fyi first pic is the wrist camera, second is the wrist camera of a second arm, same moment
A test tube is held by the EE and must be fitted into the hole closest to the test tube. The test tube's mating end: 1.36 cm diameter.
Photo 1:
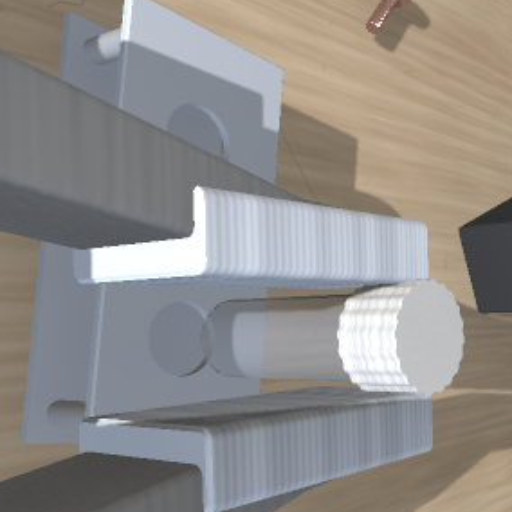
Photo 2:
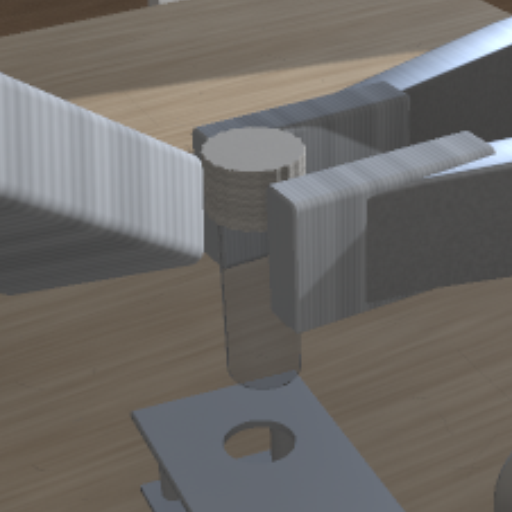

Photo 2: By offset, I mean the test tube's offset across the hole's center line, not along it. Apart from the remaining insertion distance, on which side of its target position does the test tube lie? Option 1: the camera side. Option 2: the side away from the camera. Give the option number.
2
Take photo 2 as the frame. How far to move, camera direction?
1 mm toward the camera.
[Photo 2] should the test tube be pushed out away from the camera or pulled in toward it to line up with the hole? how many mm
pulled in toward the camera, 1 mm
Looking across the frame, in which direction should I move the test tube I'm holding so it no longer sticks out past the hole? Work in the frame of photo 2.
To the left.
